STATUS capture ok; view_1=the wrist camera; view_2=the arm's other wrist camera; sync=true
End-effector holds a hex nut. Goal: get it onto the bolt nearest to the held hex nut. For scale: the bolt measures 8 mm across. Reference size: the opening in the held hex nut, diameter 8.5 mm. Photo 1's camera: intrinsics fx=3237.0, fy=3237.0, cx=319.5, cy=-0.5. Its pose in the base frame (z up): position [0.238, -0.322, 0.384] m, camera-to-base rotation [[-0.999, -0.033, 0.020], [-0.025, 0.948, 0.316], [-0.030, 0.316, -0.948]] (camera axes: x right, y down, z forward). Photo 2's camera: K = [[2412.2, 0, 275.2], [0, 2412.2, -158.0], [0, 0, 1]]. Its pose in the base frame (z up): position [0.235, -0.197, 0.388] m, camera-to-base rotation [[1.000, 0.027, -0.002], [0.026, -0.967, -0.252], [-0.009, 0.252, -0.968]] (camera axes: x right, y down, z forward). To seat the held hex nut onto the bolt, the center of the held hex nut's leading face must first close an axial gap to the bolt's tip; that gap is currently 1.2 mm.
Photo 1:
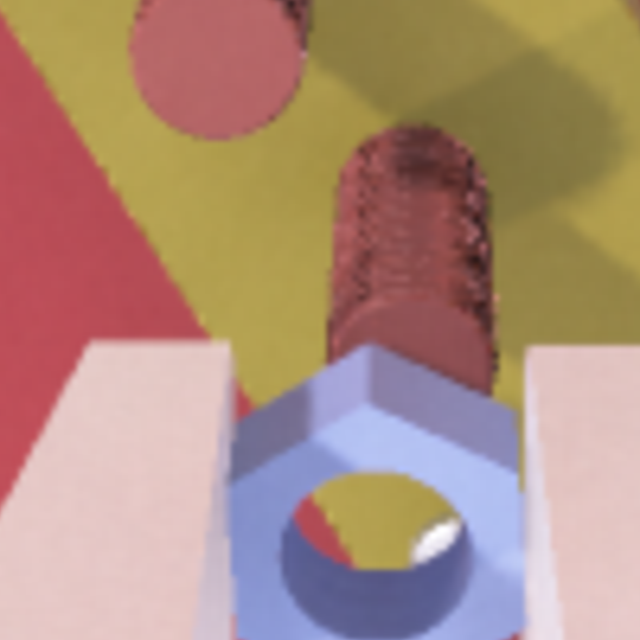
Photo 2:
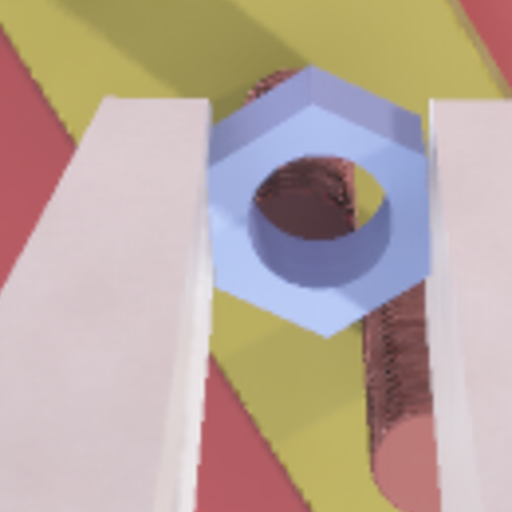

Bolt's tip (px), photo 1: x=411, y=373
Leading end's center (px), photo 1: x=379, y=487
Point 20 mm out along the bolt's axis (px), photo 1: x=409, y=586
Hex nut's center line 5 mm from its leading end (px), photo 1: x=377, y=538
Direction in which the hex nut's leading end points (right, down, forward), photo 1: [0.03, -0.31, 0.95]
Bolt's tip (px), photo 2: x=295, y=248
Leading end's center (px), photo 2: x=318, y=176
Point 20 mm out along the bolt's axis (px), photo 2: x=294, y=401
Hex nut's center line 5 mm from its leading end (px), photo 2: x=319, y=209
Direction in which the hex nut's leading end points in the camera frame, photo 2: [0.00, -0.26, 0.97]
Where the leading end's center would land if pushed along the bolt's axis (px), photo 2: x=318, y=169
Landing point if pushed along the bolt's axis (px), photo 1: x=379, y=476
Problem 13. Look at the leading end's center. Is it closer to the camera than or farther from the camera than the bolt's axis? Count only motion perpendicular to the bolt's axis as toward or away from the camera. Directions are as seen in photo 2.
Closer
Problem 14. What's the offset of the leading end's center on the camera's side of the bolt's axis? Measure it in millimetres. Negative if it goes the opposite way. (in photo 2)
5.2
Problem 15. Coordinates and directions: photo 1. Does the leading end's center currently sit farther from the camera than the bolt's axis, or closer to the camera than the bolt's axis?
Farther
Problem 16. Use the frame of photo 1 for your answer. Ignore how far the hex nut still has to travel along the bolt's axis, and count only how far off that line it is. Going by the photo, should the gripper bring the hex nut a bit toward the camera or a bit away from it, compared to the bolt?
A bit toward the camera, 5.3 mm.
